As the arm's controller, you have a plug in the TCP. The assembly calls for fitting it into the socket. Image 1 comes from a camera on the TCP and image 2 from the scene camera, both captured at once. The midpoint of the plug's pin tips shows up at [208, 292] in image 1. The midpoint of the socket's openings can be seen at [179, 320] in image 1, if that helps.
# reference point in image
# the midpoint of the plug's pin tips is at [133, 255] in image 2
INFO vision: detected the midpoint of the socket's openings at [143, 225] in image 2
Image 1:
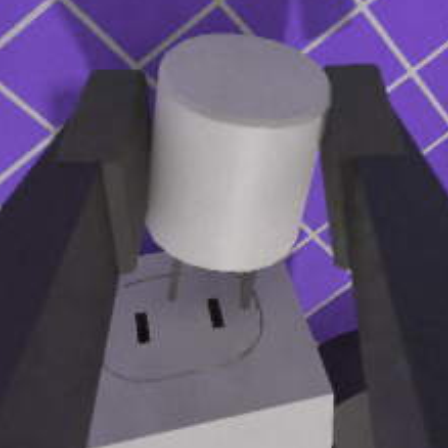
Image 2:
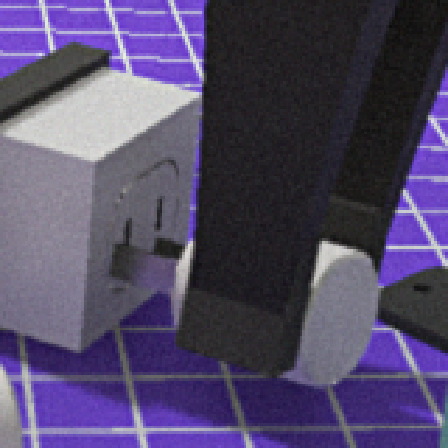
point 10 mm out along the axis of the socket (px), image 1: [174, 277]
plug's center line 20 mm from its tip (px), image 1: [223, 208]
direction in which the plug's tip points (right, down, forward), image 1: [-0.16, 0.85, 0.51]
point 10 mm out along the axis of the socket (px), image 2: [190, 239]
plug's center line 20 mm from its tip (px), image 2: [221, 282]
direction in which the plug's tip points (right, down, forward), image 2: [-0.85, -0.21, 0.49]
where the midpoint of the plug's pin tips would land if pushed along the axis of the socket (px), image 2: [126, 253]
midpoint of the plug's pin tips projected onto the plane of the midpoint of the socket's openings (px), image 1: [209, 298]
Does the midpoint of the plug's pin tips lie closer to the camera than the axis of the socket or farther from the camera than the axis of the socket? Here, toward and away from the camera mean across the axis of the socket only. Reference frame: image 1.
farther
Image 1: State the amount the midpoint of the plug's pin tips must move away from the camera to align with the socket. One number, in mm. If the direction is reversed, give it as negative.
-4.0
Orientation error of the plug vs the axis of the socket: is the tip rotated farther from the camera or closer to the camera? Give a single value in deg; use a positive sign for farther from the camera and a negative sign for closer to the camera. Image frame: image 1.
+4
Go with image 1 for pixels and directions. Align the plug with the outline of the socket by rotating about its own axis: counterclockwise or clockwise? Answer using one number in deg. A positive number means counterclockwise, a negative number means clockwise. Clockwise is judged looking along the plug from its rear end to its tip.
+13
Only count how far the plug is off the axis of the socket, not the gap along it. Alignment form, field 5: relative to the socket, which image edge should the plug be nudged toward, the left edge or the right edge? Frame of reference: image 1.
Left edge
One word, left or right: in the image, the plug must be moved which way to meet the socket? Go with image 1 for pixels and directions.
left
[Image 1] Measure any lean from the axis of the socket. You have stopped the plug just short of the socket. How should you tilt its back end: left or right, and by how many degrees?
Left, 10°
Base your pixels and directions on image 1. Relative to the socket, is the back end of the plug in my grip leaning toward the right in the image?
Yes
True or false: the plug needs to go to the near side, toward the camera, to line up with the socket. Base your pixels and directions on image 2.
False
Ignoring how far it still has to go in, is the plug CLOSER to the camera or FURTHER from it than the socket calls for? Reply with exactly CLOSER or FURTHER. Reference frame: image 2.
CLOSER
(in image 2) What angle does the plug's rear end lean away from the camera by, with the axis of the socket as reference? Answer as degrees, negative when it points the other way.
-11
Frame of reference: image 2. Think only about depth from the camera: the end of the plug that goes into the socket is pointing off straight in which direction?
Away from the camera
